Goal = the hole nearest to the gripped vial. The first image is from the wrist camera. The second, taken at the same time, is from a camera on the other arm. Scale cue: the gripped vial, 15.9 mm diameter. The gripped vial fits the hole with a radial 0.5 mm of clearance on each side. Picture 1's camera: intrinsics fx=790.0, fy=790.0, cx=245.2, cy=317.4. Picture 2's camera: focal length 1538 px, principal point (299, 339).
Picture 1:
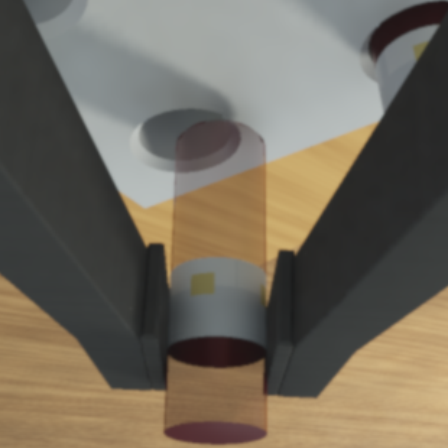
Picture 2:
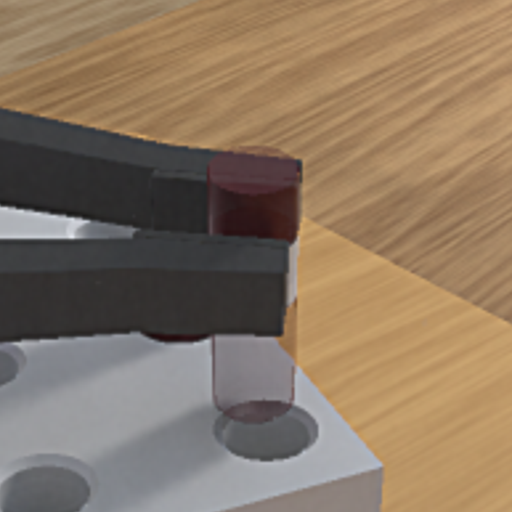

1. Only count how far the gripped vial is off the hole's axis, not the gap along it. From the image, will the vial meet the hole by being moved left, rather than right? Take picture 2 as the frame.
No
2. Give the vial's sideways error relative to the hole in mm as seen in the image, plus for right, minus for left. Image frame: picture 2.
-2.5 mm
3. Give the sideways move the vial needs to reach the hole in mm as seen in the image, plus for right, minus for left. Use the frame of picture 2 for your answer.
+2.5 mm
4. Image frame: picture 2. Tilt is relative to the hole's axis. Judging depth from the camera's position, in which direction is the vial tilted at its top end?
Toward the camera's position
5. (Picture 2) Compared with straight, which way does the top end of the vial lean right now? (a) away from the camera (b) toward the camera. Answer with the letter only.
b
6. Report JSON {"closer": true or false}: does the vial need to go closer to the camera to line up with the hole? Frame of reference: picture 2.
{"closer": true}
